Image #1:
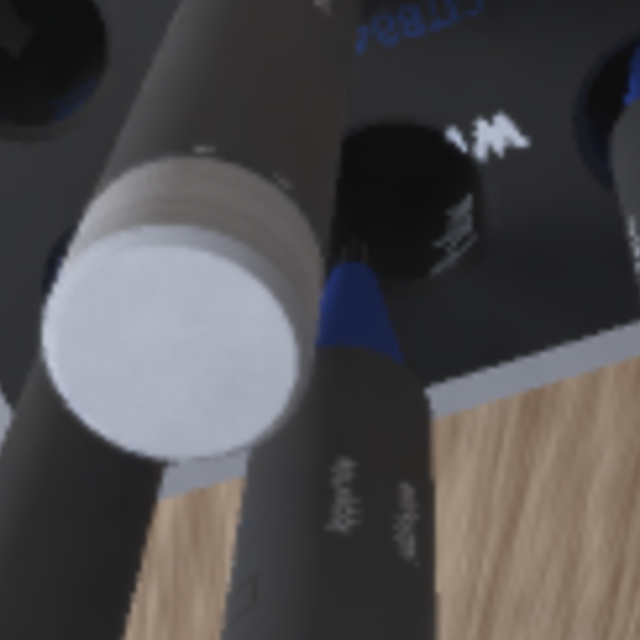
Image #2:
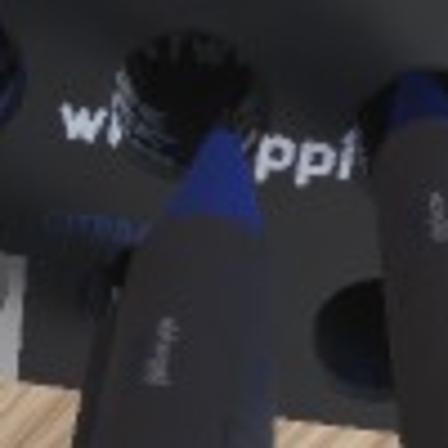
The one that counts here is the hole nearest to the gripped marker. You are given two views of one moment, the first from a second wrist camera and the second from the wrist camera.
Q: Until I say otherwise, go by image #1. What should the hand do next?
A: Shift the gripped marker 5 mm right and 4 mm closer to the camera. Then push it straight in.
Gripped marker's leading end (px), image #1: (356, 244)
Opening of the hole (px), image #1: (398, 208)
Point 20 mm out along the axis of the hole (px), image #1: (394, 283)
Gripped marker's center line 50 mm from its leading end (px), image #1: (341, 460)
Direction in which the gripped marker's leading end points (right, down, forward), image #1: [-0.02, -0.42, 0.91]
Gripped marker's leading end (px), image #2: (227, 112)
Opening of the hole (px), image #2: (185, 106)
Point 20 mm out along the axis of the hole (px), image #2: (176, 172)
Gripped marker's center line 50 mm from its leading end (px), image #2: (201, 312)
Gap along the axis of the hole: 3 mm
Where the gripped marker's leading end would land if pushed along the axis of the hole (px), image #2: (228, 103)
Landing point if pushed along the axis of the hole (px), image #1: (357, 233)
